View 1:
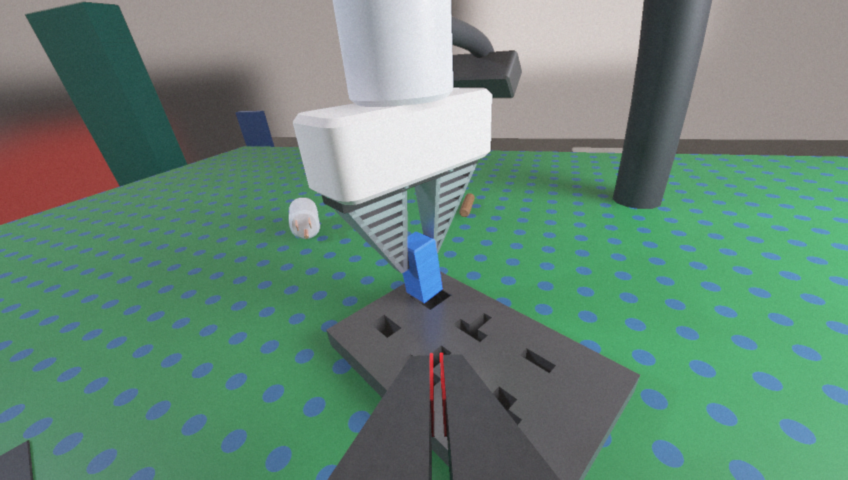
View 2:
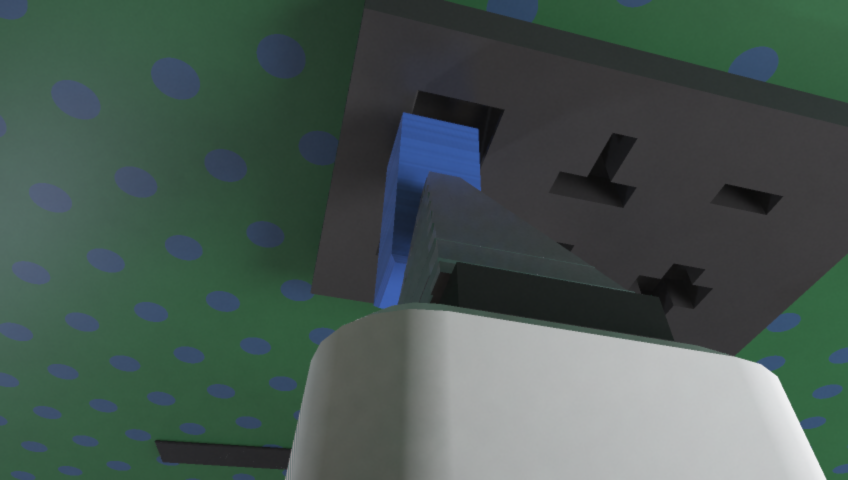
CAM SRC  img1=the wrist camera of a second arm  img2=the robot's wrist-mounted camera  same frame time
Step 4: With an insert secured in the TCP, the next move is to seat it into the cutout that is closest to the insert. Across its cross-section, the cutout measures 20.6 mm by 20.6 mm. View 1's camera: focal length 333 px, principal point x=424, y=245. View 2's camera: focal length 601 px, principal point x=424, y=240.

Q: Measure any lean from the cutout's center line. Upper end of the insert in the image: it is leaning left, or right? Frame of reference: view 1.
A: left

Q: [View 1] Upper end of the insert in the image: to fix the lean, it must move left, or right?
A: right

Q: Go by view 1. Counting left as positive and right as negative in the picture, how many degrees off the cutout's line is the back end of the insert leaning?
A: 4°

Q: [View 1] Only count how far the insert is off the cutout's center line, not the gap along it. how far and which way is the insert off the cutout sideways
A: 4.1 mm left

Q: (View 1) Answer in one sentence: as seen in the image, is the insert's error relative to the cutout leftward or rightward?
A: Its error is leftward.

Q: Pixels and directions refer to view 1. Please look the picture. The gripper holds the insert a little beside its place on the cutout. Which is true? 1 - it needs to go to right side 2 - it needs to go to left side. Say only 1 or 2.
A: 1

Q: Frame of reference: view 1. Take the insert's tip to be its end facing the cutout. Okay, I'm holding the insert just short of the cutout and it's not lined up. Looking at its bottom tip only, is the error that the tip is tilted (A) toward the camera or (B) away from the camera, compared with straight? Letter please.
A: B

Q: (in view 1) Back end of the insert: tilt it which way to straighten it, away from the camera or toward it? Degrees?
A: Away from the camera, 3°

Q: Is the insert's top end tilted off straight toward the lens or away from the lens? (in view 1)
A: Toward the lens, 3 degrees.

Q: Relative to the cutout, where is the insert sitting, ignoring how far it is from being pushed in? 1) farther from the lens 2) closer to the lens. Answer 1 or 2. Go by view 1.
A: 1

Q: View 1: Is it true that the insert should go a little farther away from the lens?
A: No

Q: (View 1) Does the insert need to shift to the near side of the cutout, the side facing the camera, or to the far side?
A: near
